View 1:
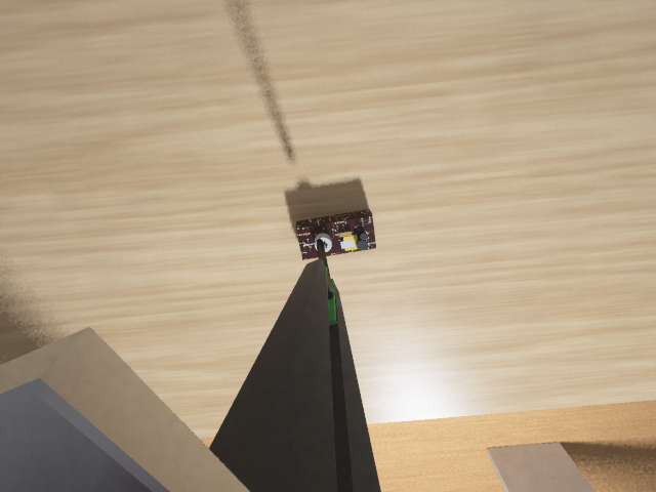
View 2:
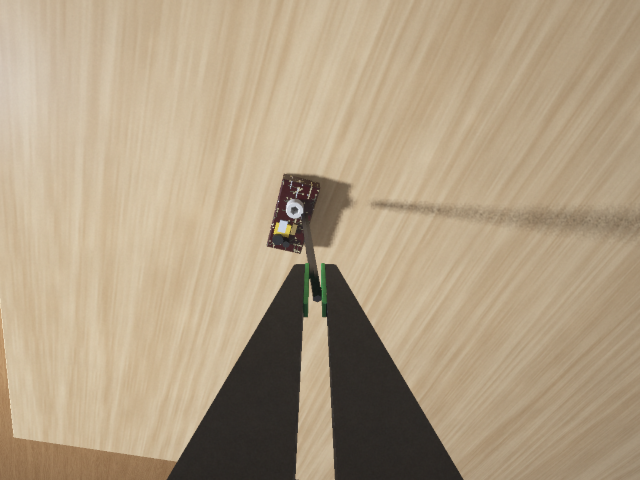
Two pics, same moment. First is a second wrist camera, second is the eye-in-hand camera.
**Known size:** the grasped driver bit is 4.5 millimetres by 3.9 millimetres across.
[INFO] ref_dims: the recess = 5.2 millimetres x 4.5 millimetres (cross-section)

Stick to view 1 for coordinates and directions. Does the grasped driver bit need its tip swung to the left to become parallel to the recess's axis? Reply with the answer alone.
No
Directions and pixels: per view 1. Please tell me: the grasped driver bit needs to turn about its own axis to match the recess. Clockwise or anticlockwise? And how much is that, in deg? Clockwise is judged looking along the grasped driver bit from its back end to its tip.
Can't tell exactly from this view: probably between 25° clockwise and 8° anticlockwise. I'd look again from closer, or from another side.
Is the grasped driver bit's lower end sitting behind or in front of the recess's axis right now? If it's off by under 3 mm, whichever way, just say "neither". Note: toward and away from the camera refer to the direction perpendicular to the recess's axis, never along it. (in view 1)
In front
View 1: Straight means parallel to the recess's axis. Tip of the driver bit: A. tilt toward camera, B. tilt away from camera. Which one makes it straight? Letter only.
A
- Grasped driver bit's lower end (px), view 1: (319, 241)
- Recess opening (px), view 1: (323, 244)
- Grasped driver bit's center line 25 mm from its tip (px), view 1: (321, 255)
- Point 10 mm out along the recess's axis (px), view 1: (323, 251)
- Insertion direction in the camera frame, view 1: [-0.02, -0.37, 0.93]
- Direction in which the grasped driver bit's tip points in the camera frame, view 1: [-0.06, -0.28, 0.96]
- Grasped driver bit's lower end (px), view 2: (304, 215)
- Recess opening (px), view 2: (294, 210)
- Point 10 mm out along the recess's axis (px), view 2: (294, 217)
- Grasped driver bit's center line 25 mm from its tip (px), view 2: (307, 237)
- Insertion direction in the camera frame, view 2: [-0.04, -0.45, 0.89]
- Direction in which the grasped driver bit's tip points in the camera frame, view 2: [-0.11, -0.52, 0.85]
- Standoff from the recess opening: 7 mm
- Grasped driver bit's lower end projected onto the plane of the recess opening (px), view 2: (304, 210)
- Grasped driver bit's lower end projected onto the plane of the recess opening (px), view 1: (319, 237)
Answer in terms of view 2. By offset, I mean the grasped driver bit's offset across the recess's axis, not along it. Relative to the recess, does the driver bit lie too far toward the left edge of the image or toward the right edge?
It lies too far toward the right edge.
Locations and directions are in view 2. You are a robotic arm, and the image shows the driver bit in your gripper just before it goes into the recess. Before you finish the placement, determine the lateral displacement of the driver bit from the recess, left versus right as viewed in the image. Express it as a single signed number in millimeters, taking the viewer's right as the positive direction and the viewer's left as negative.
+6 mm
